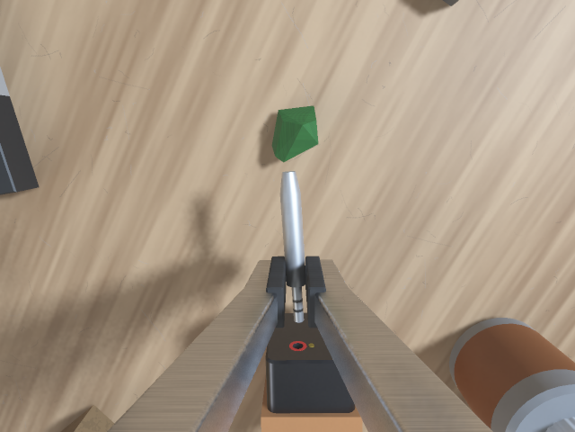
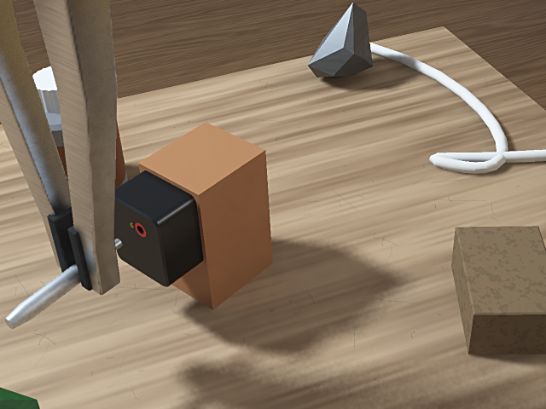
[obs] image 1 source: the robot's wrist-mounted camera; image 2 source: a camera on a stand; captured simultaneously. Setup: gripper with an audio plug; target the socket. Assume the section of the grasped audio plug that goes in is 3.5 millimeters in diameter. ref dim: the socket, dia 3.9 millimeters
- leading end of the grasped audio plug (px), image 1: (299,321)
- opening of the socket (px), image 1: (297,346)
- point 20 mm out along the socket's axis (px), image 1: (297,293)
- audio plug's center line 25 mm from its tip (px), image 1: (294,252)
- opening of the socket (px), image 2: (140,229)
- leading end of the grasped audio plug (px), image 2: (120,241)
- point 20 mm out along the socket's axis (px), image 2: (99,257)
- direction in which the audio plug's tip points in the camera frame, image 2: [0.62, -0.51, 0.59]
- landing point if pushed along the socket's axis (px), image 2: (139,228)
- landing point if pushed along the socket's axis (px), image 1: (299,346)

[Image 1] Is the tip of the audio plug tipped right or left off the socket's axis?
right

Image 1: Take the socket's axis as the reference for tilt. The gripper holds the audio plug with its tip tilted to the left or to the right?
The tip is tilted to the right.

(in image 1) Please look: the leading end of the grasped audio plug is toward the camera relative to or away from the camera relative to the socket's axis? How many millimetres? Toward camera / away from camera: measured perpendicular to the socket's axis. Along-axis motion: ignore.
0 mm
